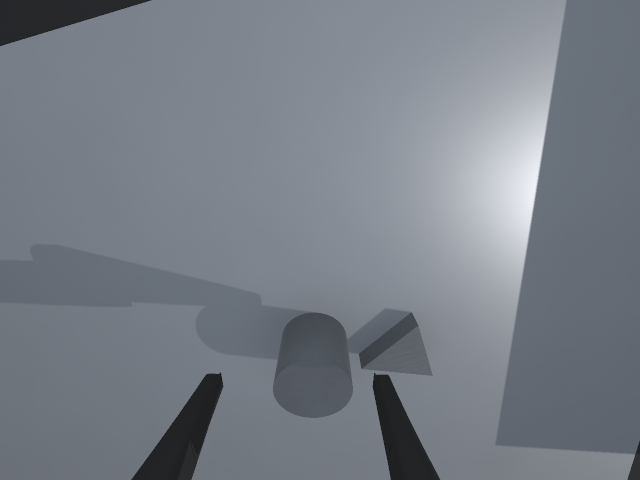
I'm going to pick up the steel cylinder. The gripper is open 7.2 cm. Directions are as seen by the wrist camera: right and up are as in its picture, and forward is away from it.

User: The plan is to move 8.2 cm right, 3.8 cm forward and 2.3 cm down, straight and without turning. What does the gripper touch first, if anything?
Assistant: The steel cylinder

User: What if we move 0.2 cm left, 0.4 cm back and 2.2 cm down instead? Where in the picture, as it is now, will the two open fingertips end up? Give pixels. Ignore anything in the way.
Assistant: [214, 432] and [370, 432]

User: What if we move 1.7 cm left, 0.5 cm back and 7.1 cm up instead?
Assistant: [182, 231] and [338, 231]

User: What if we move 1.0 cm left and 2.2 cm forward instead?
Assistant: [217, 359] and [347, 360]

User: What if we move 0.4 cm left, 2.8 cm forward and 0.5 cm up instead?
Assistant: [232, 347] and [358, 348]

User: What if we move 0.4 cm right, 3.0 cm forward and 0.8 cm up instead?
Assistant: [247, 339] and [370, 340]

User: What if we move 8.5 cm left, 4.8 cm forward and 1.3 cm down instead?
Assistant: [116, 362] and [227, 363]
